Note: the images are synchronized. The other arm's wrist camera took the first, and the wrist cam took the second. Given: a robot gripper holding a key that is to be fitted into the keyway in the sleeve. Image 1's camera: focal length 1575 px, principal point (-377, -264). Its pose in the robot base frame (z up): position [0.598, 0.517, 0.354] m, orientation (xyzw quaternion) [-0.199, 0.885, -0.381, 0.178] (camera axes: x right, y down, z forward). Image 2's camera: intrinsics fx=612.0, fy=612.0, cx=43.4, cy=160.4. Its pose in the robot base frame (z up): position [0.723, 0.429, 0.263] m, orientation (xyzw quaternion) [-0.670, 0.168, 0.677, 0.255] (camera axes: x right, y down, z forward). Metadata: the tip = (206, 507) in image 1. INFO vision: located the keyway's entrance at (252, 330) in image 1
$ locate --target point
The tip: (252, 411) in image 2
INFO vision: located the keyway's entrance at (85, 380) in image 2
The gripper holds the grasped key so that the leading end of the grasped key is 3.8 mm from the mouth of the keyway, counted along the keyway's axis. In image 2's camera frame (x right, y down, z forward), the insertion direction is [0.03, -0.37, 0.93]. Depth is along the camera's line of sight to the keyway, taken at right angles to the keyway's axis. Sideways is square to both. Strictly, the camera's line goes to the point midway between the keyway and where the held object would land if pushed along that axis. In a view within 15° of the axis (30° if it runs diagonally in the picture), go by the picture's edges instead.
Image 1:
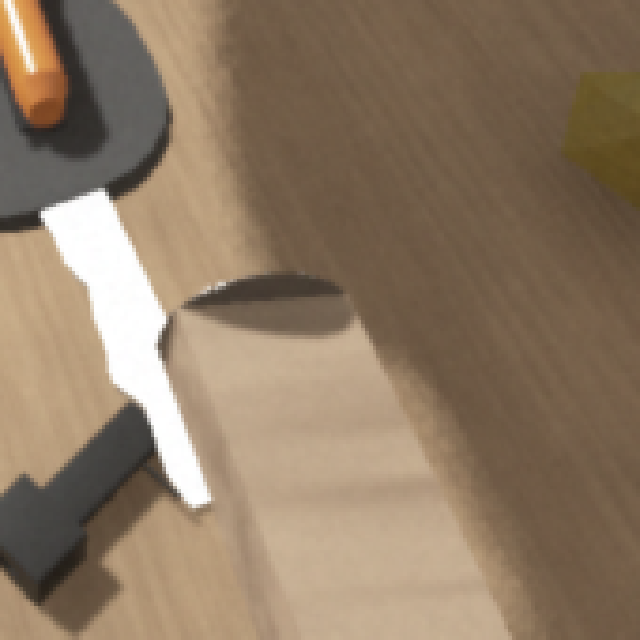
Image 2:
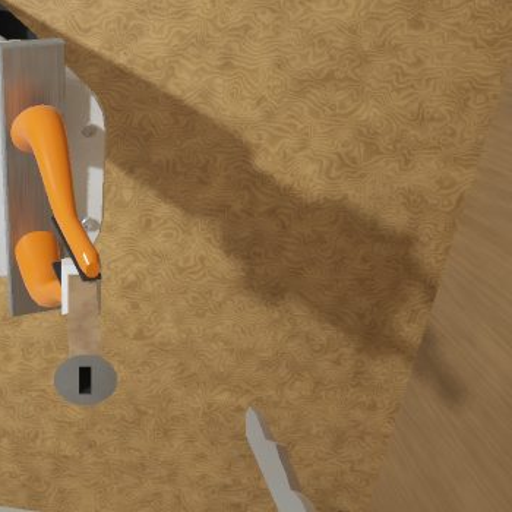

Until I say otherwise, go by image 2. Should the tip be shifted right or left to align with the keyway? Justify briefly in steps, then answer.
Tip at (252, 411), keyway at (85, 380)
Gap along the axis ≈ 3.8 mm
Pushed straight in, it lands at (246, 396)
Its miss has a component of 154.2 px right
Scale that way ≈ 5.25 px/mm
Offset = 154.2 / 5.25 = 29.4 mm
=> Left

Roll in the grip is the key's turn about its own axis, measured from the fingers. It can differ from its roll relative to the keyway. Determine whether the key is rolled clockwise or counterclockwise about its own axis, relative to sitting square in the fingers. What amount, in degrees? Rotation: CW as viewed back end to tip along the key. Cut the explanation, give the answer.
Clockwise, 19°

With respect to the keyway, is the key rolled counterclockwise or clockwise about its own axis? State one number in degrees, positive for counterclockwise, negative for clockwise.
-19

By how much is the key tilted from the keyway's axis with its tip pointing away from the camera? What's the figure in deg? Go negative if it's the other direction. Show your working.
Tip at (252, 411)
20 mm back along its center line: (293, 500)
If it were straight, that would be at (288, 507)
The difference has a component of 6.2 px closer to the camera
At about 4.62 px/mm, that's 6.2 / 4.62 = 1.3 mm
Its back end leans asin(1.3 / 20) = 4° that way, so its tip points farther from the camera
=> 4

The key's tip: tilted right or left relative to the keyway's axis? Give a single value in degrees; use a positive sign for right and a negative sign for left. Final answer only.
-3

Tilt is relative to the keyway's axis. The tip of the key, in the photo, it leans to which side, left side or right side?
left

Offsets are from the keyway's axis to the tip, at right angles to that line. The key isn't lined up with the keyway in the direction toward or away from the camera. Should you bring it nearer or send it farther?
Nearer
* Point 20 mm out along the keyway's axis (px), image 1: (148, 82)
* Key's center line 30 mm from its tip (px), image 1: (65, 191)
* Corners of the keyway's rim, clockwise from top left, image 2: (79, 366), (91, 366), (91, 394), (79, 394)
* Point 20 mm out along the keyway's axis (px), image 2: (89, 467)
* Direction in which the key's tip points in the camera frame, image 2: [0.00, -0.30, 0.96]
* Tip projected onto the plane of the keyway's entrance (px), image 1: (224, 558)
